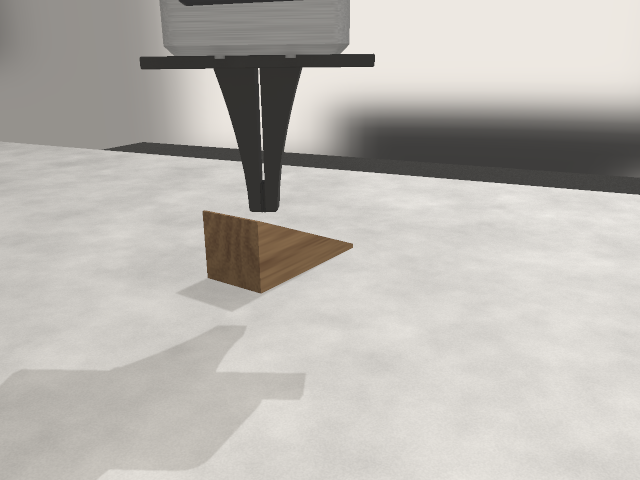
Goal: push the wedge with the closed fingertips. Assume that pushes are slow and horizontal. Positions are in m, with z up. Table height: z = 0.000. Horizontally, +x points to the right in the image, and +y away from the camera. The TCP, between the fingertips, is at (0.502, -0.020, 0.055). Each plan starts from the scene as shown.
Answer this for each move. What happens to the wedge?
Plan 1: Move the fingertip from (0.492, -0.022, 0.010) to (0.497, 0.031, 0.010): It slides along with almost no turn.
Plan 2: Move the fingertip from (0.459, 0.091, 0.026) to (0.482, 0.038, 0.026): It slides, and turns counterclockwise by about 15° (seen from above).
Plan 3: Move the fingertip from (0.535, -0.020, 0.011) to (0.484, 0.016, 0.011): It slides, and turns clockwise by about 30° (seen from above).
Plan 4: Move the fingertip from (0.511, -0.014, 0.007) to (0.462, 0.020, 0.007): It slides, and turns clockwise by about 40° (seen from above).
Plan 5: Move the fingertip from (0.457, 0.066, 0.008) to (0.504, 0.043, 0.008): It slides, and turns clockwise by about 30° (seen from above).
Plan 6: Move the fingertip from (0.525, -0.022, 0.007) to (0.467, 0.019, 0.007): It slides, and turns clockwise by about 45° (seen from above).
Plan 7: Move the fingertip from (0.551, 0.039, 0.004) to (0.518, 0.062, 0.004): It slides, and turns counterclockwise by about 30° (seen from above).
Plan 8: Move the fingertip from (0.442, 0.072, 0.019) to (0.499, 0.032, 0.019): It slides, and turns counterclockwise by about 20° (seen from above).
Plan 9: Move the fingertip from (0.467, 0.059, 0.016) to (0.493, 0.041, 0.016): It slides along with almost no turn.
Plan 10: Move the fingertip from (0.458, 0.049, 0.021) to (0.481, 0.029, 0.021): It slides, and turns counterclockwise by about 20° (seen from above).
